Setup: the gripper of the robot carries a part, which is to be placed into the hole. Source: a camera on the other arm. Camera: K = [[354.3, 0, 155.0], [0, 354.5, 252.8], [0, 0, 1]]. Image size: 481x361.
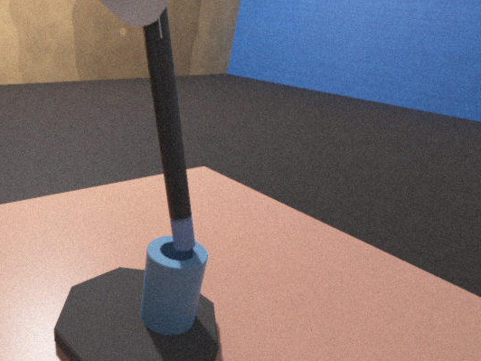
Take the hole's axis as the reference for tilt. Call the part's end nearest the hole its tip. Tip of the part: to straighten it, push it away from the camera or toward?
Away
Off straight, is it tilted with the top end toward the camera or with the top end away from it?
Top away
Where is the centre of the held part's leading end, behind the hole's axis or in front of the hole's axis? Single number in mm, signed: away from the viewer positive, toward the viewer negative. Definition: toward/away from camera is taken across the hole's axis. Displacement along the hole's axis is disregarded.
1
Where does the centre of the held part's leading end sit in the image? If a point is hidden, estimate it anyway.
(184, 248)
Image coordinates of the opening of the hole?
(177, 250)
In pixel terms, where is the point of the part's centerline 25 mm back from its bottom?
(177, 193)
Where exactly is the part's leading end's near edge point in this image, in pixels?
(184, 251)
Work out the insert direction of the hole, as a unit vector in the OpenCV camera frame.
[-0.10, 0.83, 0.55]
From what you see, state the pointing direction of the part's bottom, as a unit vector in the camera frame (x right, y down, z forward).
[0.15, 0.92, 0.36]
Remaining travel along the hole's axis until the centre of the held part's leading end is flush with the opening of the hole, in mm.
1 mm
